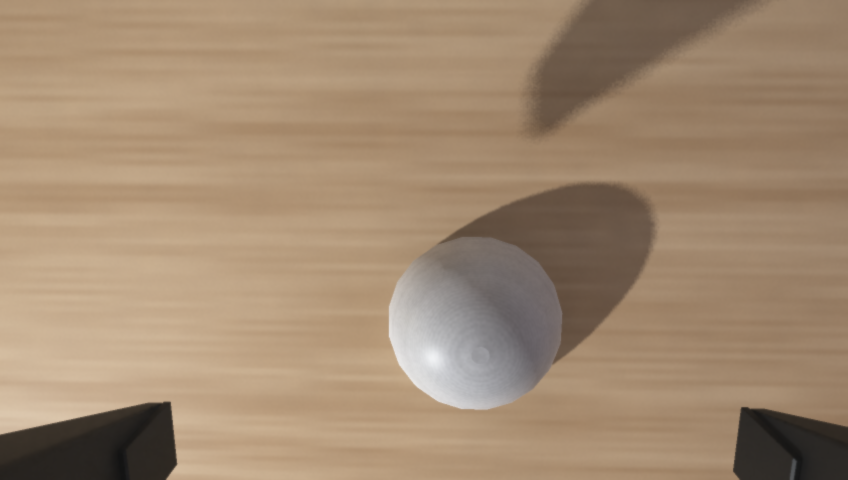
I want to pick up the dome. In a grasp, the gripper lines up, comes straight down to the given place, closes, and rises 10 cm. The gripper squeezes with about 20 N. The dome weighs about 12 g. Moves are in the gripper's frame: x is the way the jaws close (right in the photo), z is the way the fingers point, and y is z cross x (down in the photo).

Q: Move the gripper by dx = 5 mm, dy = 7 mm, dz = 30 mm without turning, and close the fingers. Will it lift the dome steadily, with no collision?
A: No
